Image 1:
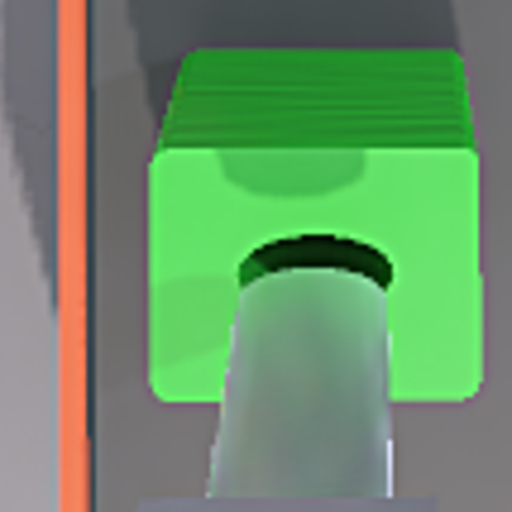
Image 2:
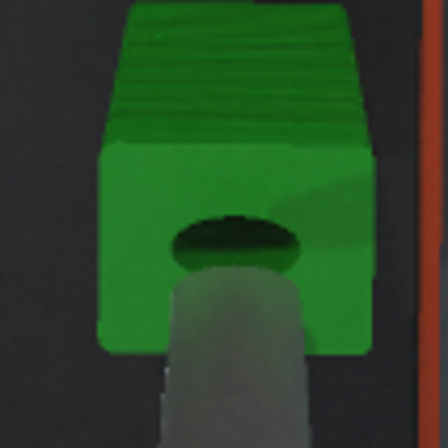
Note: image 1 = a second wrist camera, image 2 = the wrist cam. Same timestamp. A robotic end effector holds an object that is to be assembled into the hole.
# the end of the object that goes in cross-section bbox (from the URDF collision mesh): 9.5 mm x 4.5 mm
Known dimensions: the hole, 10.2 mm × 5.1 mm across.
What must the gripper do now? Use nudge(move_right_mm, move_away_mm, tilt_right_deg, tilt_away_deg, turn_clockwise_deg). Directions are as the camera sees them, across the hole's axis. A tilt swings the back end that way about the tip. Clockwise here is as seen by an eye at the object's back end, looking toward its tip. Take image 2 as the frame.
nudge(-0.1, 0.0, 0, 0, 0)
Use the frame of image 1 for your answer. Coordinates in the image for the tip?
(312, 303)
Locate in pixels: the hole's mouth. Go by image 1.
(315, 274)
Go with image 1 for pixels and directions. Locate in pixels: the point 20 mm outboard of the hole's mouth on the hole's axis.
(309, 369)
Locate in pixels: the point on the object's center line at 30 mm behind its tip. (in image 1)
(301, 467)
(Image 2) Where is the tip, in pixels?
(236, 295)
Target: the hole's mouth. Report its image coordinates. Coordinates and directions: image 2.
(235, 249)
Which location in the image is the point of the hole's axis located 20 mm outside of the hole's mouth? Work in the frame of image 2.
(234, 402)
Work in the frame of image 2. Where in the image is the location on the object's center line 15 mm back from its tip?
(235, 419)
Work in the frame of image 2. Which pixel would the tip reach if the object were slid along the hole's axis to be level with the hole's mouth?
(236, 249)
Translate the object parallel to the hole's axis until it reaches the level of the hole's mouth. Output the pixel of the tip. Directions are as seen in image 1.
(314, 273)
